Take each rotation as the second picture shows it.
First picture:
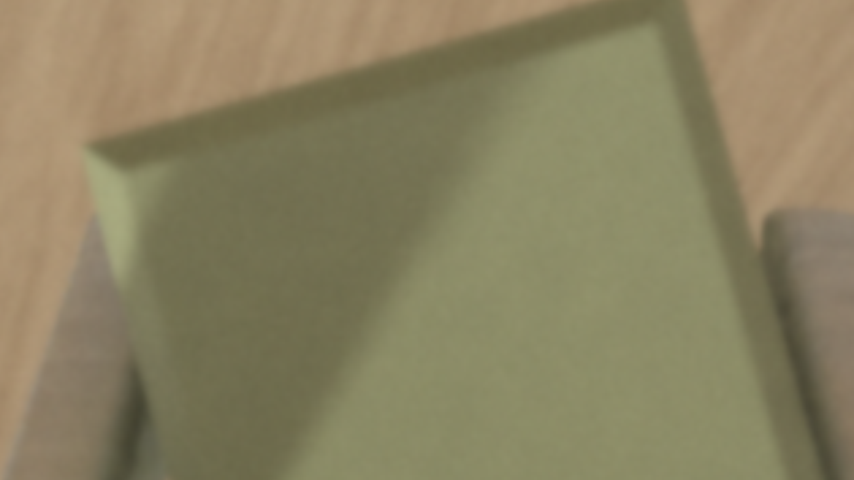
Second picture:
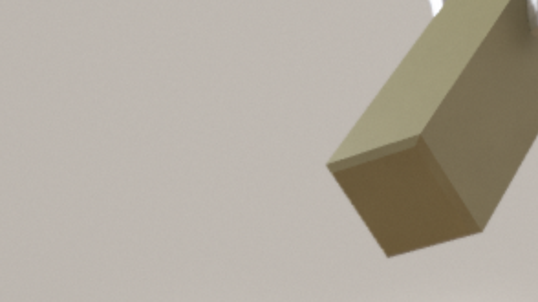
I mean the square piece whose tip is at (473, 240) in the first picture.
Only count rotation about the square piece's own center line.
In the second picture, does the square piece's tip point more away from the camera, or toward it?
toward
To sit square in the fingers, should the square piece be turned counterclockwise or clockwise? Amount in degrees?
counterclockwise, 16.3 degrees
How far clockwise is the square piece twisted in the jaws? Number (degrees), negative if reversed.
16.3
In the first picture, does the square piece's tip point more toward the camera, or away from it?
away
